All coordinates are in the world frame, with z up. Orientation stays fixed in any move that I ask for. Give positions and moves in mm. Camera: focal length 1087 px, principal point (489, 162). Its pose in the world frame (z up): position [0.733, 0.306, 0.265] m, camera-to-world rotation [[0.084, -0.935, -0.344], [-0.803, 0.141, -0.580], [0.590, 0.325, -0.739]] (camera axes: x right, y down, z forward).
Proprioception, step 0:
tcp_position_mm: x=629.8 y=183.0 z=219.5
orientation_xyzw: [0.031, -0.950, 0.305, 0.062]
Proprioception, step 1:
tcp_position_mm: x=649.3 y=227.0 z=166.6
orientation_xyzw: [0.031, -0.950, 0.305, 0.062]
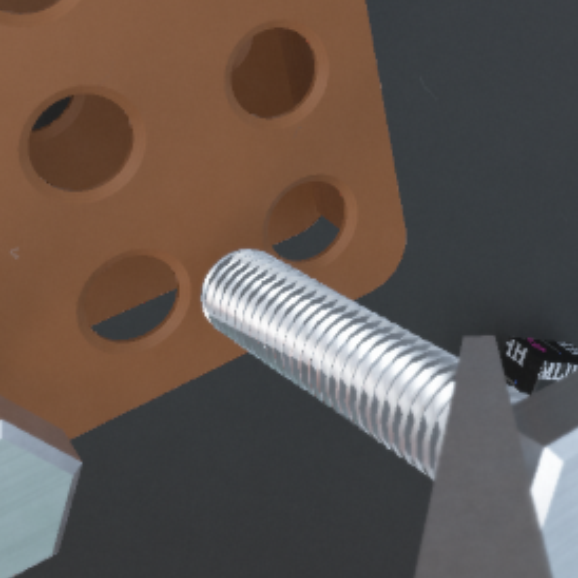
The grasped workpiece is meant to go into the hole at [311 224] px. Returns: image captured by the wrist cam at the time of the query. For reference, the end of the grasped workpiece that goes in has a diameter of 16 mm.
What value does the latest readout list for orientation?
[0.031, -0.950, 0.305, 0.062]

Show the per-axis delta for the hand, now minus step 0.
x=19.5 y=44.0 z=-52.9

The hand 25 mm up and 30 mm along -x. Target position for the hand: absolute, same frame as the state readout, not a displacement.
x=619.3 y=227.0 z=191.6
